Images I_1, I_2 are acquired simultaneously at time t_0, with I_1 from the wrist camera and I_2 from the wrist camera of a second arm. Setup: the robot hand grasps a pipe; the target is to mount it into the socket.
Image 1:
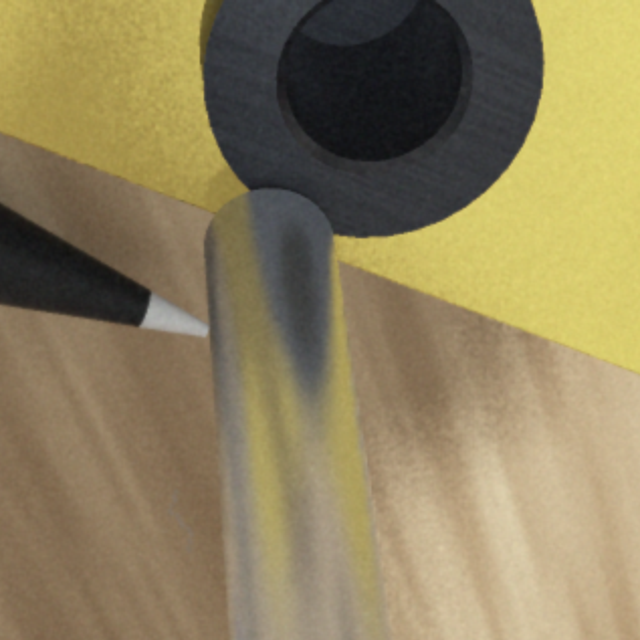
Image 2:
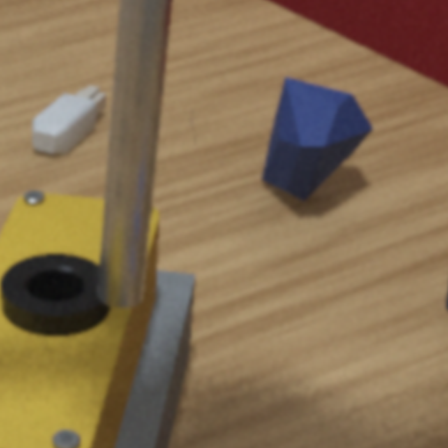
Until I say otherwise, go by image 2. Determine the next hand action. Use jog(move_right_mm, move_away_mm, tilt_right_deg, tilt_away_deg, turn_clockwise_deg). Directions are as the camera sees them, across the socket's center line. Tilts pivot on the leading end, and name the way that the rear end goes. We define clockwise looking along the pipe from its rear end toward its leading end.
jog(-16.7, 5.5, -3, 0, 0)
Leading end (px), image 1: [269, 247]
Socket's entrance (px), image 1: [375, 82]
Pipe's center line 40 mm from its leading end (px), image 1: [300, 537]
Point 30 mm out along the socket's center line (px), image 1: [418, 265]
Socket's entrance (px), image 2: [55, 283]
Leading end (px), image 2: [120, 294]
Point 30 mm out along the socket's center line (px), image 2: [55, 183]
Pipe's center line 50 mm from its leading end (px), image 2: [135, 119]
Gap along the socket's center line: 0.0 cm
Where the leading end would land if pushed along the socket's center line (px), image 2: [119, 296]
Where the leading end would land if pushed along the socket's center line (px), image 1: [269, 244]

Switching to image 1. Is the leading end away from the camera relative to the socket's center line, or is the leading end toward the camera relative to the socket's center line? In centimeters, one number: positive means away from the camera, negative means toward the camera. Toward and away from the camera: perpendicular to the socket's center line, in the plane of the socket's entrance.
1.3
